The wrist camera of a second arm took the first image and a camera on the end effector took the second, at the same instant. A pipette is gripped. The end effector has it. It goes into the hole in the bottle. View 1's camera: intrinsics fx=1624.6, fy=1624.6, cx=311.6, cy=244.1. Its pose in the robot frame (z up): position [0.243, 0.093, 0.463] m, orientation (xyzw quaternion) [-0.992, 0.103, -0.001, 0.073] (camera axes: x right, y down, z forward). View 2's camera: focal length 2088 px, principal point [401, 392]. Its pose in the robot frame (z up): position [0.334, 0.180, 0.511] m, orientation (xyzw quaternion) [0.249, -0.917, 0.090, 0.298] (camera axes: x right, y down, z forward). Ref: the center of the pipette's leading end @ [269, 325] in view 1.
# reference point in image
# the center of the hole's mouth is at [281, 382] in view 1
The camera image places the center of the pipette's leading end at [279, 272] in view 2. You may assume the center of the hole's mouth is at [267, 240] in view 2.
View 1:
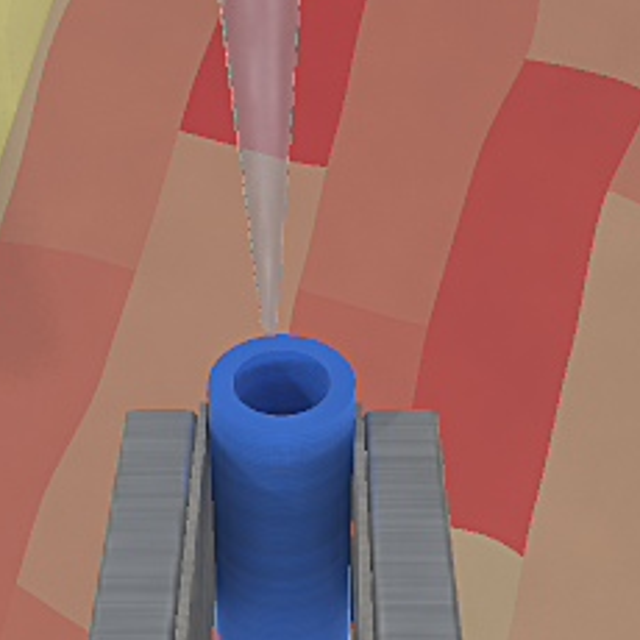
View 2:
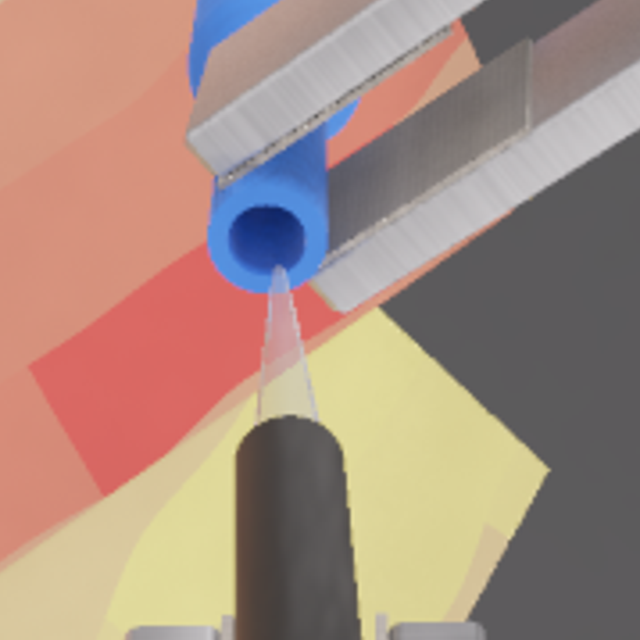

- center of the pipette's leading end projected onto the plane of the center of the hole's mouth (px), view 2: [280, 241]
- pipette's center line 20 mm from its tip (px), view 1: [263, 128]
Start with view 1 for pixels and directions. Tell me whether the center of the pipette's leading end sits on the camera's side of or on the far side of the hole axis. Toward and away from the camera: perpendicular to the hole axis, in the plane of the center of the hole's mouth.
camera's side
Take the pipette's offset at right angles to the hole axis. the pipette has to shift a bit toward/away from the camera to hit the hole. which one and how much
away, 1 mm
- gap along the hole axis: 7 mm
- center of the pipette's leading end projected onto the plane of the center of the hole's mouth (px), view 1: [270, 390]
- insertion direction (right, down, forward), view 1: [-0.01, 0.80, 0.60]
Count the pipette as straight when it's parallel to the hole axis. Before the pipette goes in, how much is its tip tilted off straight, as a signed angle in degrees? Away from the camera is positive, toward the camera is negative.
+2°
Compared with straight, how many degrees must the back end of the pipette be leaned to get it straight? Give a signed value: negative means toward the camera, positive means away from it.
+2°
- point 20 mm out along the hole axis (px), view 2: [262, 328]
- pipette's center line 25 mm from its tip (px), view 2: [285, 387]
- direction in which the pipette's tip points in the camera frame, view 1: [0.01, 0.77, 0.63]
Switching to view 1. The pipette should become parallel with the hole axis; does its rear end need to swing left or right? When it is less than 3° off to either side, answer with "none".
none
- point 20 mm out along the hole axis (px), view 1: [280, 192]
